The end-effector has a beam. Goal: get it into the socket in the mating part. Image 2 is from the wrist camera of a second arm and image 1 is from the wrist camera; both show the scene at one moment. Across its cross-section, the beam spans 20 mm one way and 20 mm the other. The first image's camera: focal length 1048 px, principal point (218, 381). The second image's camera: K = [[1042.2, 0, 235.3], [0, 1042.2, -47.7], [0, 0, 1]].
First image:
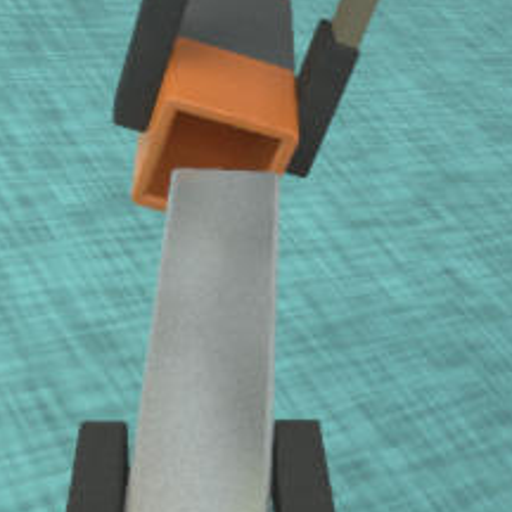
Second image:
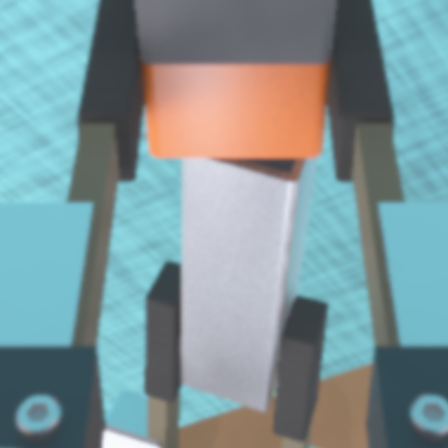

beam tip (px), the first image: (225, 213)
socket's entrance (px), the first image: (212, 171)
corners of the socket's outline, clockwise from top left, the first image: (176, 112), (282, 143), (245, 223), (146, 197)
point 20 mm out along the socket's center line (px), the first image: (210, 239)
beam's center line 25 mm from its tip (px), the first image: (217, 306)
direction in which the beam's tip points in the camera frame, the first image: [0.06, -0.75, 0.66]
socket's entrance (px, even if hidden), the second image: (235, 92)
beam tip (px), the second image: (255, 121)
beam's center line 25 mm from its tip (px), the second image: (249, 207)
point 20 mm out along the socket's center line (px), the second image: (235, 168)
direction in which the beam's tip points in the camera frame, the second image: [0.04, -0.74, -0.67]
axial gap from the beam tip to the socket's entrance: 9.3 mm
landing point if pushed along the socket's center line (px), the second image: (256, 84)
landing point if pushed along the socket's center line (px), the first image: (226, 182)
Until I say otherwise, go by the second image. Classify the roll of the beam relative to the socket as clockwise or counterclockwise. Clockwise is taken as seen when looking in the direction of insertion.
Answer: counterclockwise
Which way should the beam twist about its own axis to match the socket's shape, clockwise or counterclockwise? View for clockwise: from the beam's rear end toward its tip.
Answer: clockwise
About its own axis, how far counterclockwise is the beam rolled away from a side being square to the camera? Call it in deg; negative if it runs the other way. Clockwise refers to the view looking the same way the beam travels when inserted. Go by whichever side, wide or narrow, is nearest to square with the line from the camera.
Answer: 13.4
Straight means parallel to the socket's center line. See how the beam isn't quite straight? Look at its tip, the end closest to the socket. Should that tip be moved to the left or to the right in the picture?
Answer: Left
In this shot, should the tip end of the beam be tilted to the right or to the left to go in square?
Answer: It should be tilted to the left.
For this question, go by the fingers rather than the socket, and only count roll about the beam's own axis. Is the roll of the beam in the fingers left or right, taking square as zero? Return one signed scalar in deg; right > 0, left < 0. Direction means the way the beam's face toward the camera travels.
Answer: 0.0
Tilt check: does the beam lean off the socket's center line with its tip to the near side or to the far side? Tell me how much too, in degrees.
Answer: 0.5° to the near side
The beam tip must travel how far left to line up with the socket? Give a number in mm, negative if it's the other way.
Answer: 3.3
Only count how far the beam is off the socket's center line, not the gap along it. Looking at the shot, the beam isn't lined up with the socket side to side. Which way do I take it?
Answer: Left
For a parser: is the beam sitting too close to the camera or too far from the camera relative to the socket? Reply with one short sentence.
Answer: It is too far from the camera.
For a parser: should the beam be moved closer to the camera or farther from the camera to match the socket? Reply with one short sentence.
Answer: It should be moved closer to the camera.
